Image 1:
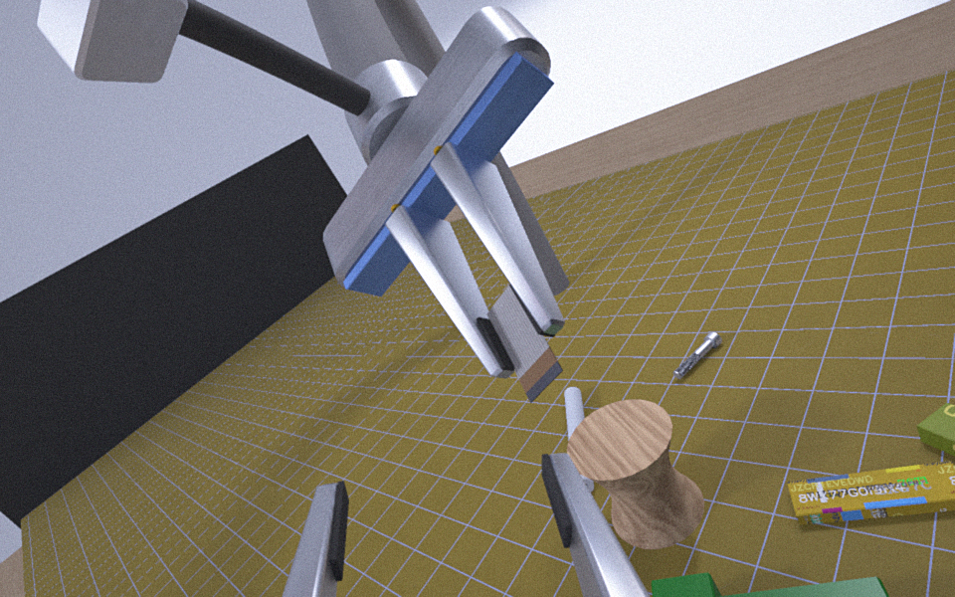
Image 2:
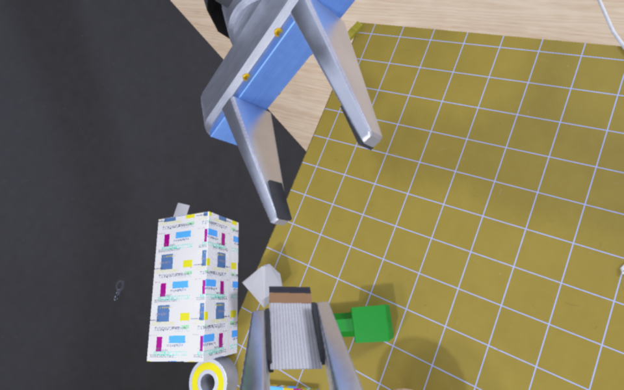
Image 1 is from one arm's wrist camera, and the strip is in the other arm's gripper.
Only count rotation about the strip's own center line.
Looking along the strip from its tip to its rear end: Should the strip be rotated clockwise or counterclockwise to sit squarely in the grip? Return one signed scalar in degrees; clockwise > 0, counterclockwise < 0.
10.8
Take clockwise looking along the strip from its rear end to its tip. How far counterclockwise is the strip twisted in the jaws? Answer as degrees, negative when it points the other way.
-10.8
